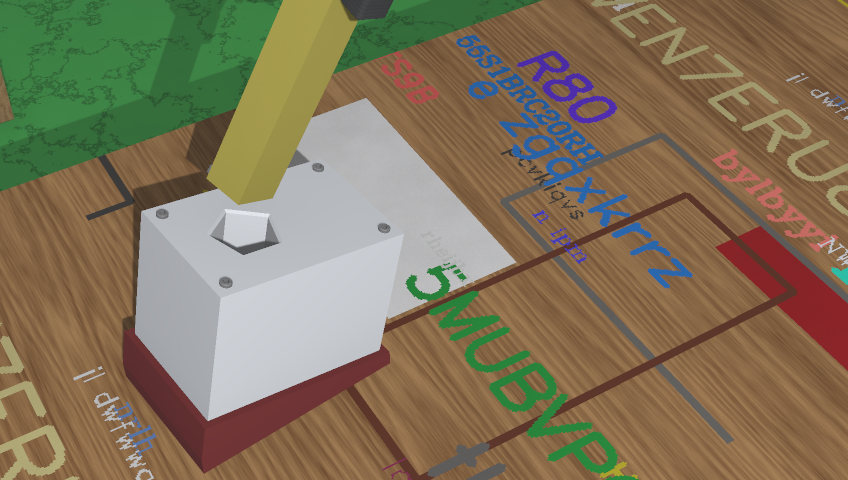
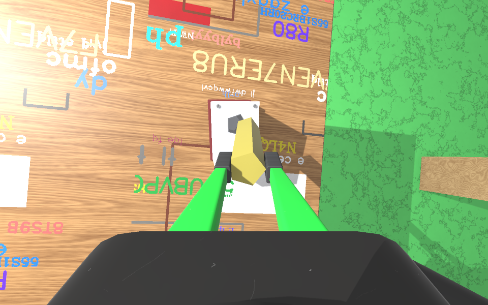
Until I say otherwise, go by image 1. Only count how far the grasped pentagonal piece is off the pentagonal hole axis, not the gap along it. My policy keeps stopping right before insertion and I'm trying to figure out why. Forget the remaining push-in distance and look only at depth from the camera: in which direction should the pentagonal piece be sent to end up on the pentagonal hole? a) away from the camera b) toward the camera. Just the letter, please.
b
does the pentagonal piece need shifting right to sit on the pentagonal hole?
yes
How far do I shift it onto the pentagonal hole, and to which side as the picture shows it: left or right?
3.9 mm to the right
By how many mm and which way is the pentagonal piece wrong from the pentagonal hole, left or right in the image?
3.9 mm left
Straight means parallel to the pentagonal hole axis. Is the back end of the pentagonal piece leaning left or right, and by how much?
Right, 14°
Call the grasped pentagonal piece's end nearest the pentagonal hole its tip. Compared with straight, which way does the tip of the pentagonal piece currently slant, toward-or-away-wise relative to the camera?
Away from the camera
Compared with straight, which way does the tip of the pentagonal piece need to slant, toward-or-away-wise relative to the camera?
Toward the camera
